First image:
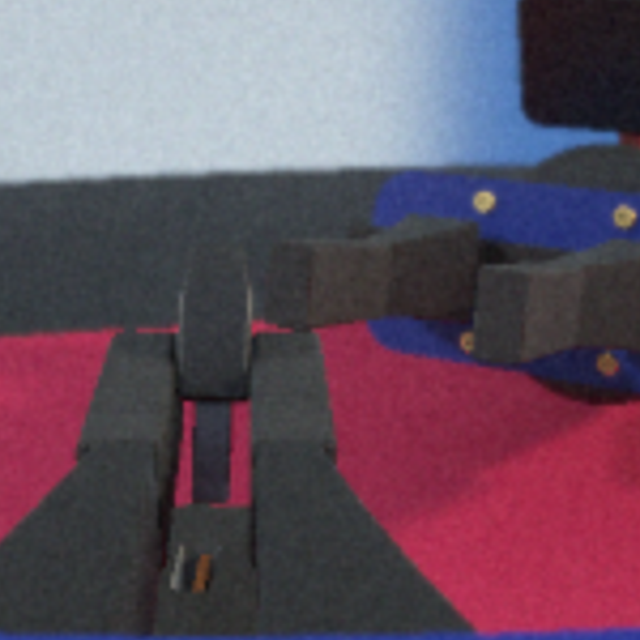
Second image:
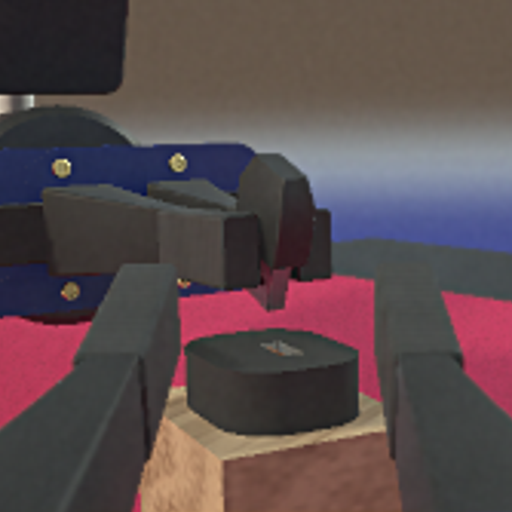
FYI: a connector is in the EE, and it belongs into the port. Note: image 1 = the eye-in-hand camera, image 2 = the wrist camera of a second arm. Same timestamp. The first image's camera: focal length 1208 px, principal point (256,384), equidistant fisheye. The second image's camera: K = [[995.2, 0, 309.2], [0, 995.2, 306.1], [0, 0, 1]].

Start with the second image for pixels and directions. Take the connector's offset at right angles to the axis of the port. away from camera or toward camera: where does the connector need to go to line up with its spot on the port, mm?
toward camera, 1.8 mm

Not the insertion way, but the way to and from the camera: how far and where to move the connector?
1.8 mm closer to the camera

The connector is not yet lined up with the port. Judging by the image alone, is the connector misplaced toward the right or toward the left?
Toward the left

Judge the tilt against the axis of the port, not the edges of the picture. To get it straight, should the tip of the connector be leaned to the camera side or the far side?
Lean it 20.3° to the camera side.

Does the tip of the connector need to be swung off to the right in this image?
Yes.

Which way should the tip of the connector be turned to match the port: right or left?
Right
